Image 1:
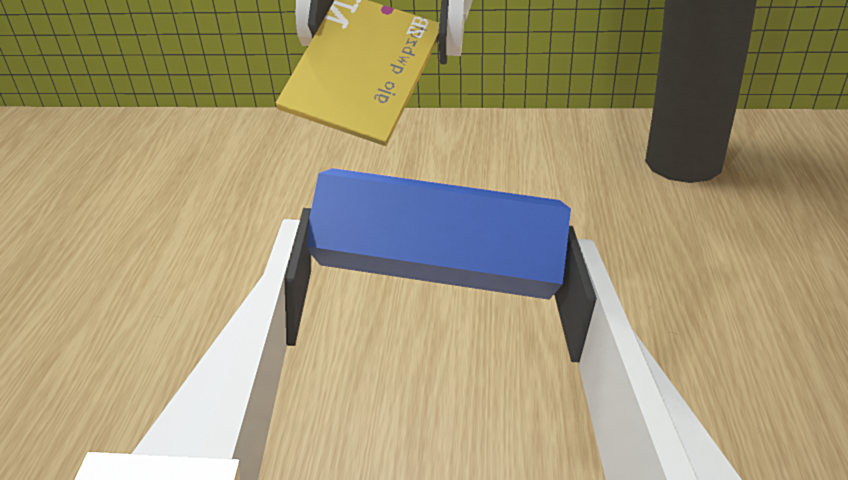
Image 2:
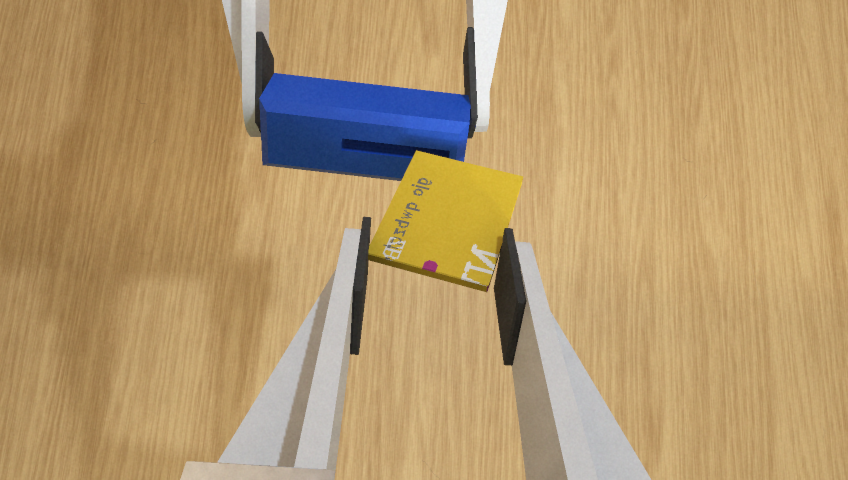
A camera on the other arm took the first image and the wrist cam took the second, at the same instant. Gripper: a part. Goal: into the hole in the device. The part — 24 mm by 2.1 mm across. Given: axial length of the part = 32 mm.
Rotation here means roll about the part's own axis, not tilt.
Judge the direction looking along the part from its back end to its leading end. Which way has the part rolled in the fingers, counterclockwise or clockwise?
counterclockwise
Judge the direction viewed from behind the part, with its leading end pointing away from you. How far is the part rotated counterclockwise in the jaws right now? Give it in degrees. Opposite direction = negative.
2.1
